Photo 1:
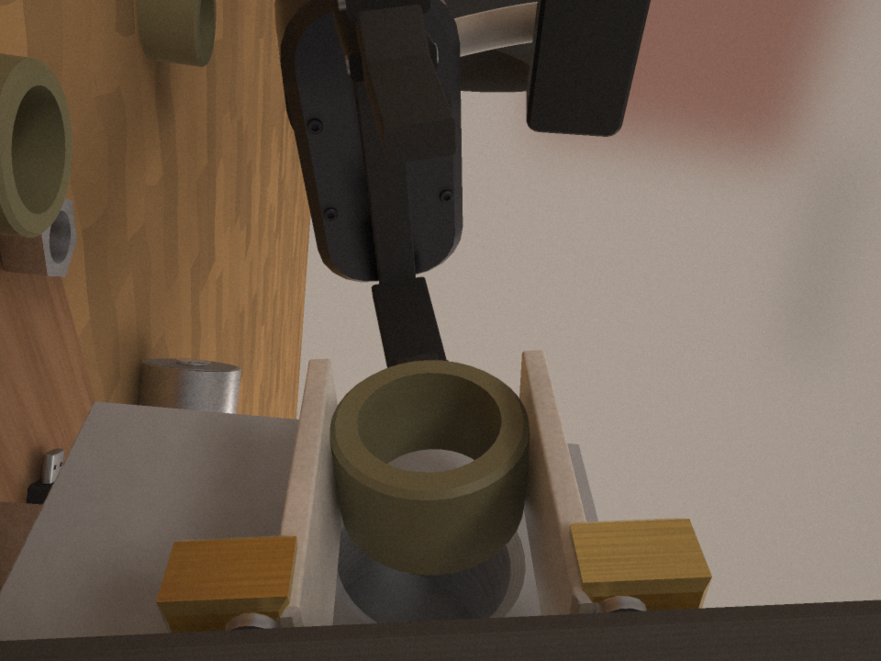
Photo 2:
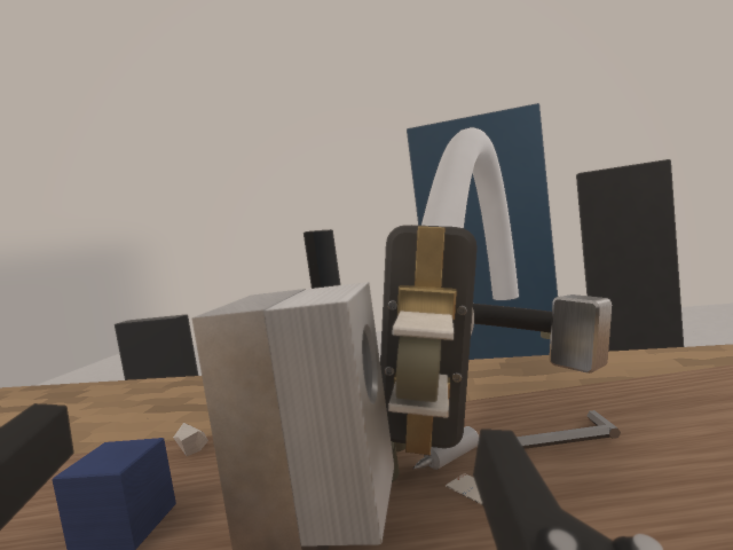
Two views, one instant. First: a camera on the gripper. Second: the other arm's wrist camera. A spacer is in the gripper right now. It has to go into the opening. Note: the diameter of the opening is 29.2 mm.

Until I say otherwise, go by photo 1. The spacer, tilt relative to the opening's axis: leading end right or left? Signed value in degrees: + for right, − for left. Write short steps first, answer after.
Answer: Leading end at (432, 496)
10 mm back along its center line: (430, 450)
If it were straight, that would be at (442, 451)
The difference has a component of 12.1 px left
At about 6.83 px/mm, that's 12.1 / 6.83 = 1.8 mm
Its tail end leans asin(1.8 / 10) = 10° that way, so its leading end points right
Answer: +10
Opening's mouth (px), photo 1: (426, 548)
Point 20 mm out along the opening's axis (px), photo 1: (446, 465)
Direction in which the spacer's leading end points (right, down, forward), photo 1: [0.02, 0.81, 0.59]
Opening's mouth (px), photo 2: (370, 363)
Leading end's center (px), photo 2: (399, 363)
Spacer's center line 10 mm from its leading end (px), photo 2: (423, 365)
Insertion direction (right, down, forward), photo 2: [-0.98, 0.12, 0.16]
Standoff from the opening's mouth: 12.4 mm
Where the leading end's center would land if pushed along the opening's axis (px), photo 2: (370, 365)
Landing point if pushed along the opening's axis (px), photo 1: (420, 546)
